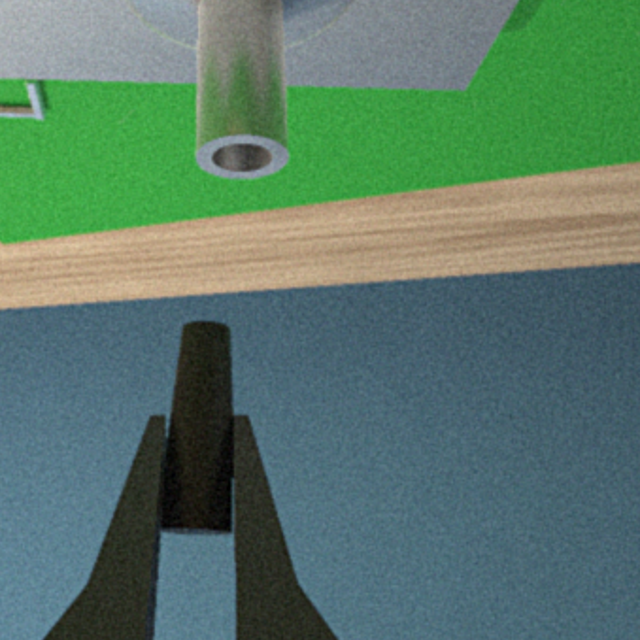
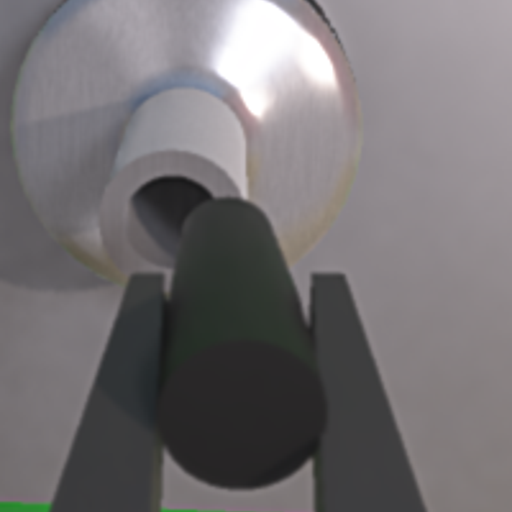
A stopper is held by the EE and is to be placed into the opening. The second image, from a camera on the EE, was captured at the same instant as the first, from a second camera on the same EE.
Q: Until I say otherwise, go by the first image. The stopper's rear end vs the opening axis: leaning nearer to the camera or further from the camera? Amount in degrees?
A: 2.6 deg nearer

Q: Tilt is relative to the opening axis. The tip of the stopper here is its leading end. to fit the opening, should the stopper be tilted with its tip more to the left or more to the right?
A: left

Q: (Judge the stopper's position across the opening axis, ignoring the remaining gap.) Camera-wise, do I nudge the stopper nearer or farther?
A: nearer

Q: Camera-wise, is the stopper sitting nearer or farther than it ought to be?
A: farther

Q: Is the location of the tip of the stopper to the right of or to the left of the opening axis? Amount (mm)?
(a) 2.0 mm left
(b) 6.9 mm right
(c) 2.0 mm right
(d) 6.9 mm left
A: d

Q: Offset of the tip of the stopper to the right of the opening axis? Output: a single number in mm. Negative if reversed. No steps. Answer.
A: -6.9
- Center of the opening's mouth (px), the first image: (242, 158)
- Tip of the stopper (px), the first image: (206, 328)
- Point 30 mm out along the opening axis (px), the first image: (243, 304)
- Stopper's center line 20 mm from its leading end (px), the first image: (200, 436)
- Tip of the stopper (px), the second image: (227, 241)
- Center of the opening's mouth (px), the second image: (173, 222)
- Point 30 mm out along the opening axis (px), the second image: (159, 311)
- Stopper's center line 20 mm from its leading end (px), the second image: (234, 326)
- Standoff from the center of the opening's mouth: 32.1 mm
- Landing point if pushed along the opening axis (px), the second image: (229, 157)
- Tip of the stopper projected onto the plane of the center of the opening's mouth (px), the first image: (207, 176)

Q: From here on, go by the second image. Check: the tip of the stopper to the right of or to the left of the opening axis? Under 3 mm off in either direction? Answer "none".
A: Right

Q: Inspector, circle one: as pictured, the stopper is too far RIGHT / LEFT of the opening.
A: Right
